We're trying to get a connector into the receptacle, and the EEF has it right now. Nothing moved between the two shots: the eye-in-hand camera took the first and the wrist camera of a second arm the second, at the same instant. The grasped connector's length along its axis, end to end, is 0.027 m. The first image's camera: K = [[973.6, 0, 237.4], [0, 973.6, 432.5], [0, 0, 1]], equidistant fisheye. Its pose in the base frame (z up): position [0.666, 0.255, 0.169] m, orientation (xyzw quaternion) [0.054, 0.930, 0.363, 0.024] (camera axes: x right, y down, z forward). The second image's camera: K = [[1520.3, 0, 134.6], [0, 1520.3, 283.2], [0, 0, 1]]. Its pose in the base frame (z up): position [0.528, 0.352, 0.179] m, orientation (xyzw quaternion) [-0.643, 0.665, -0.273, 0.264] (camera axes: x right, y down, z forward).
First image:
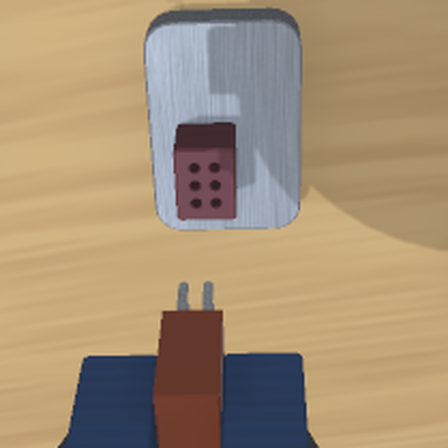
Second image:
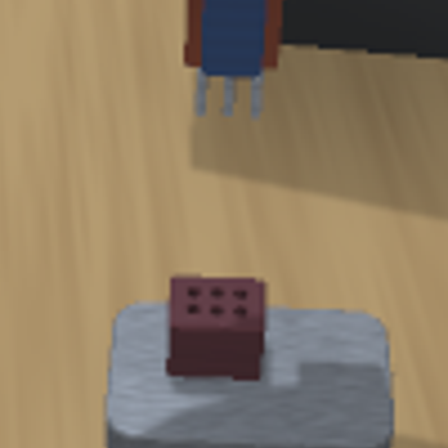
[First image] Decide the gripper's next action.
It's lined up and straight, so slide it straight in.

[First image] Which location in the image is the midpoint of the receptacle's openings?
(205, 185)

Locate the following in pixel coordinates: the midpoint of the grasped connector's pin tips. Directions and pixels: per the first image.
(197, 305)

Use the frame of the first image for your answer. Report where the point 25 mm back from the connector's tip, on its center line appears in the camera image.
(189, 422)

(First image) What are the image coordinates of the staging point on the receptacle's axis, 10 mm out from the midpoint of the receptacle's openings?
(203, 214)

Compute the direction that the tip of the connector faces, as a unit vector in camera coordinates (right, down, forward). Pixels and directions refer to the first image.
[0.01, -0.68, 0.74]

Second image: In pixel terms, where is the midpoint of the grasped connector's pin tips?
(228, 105)

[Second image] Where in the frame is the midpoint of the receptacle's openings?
(217, 301)

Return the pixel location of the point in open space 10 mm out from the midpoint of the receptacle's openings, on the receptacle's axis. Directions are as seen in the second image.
(220, 252)

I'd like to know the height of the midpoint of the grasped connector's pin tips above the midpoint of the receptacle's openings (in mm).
36.4 mm

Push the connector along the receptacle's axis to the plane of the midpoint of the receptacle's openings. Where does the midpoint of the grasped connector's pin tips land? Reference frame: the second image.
(217, 301)

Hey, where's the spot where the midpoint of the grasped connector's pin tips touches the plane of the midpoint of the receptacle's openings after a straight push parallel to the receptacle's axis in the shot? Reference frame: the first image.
(205, 185)
